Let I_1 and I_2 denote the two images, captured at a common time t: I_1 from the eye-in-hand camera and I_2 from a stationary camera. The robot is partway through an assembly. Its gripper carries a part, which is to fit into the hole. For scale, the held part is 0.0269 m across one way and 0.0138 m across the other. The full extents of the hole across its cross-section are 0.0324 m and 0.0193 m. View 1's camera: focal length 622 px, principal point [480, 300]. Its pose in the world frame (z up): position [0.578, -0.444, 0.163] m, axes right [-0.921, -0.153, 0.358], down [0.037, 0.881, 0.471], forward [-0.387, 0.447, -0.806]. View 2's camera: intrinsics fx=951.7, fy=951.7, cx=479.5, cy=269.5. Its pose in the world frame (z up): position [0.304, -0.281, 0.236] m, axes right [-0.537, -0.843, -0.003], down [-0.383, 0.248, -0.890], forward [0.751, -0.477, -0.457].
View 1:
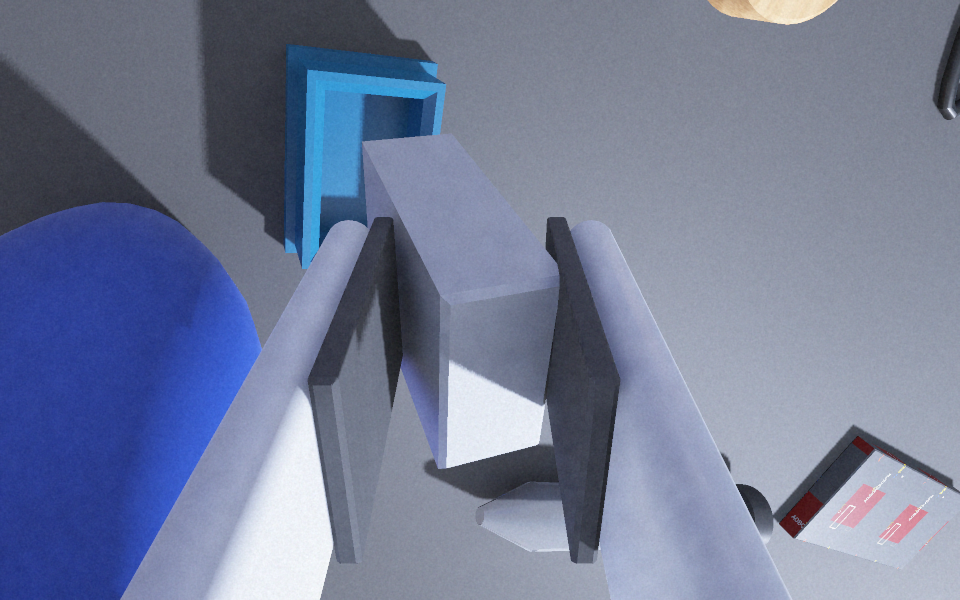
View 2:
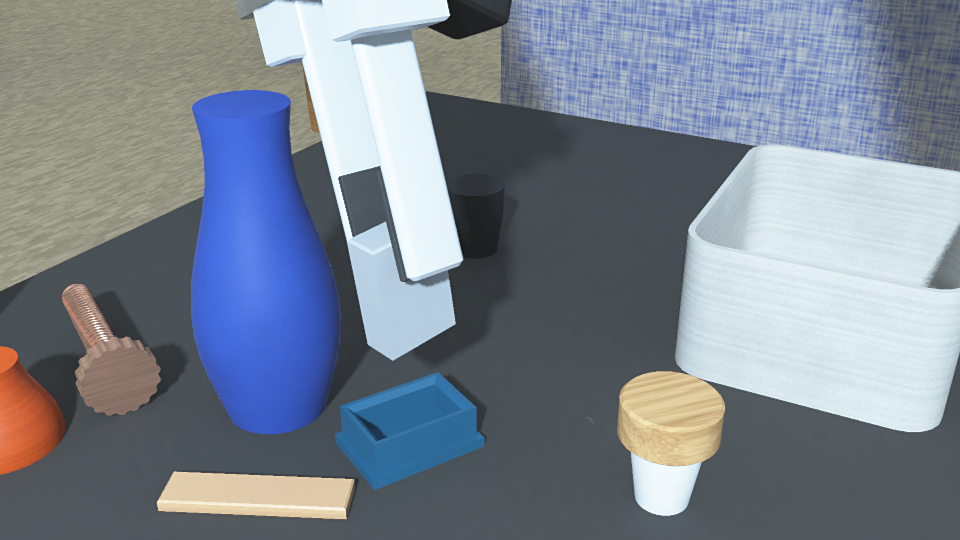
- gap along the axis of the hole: 27.5 mm
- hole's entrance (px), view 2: [408, 406]
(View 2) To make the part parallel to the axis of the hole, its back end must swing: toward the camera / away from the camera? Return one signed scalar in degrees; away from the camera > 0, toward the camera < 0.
3
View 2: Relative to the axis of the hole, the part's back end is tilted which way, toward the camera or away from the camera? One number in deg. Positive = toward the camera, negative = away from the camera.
3
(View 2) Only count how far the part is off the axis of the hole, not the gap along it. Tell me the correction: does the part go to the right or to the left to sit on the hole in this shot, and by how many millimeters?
To the left, 2.5 millimeters
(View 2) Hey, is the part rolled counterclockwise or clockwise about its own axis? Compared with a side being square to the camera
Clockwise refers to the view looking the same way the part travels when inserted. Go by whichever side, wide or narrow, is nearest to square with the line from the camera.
counterclockwise
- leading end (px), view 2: [412, 336]
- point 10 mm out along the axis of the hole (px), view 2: [406, 382]
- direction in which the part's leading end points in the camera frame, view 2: [0.11, 0.85, 0.51]
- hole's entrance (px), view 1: [371, 179]
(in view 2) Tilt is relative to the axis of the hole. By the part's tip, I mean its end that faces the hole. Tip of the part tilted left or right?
Right
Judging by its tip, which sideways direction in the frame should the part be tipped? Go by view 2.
Left
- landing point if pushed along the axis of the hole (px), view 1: [371, 164]
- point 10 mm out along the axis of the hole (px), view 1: [383, 195]
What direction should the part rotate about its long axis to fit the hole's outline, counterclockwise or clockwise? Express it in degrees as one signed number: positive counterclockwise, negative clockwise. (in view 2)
-9
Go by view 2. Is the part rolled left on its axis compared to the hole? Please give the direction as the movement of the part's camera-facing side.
no
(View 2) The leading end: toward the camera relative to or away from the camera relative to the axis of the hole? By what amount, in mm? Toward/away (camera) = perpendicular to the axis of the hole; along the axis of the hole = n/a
away, 1.6 mm
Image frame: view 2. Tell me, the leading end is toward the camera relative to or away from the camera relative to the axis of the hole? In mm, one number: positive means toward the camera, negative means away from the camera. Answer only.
-1.6
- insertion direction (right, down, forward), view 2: [0.00, 0.89, 0.46]
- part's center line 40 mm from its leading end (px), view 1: [495, 376]
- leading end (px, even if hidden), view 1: [408, 214]
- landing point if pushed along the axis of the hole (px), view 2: [415, 403]
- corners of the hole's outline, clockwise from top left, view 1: [326, 92], [426, 101], [409, 252], [320, 252]
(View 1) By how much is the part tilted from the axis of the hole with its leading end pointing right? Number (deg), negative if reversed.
1
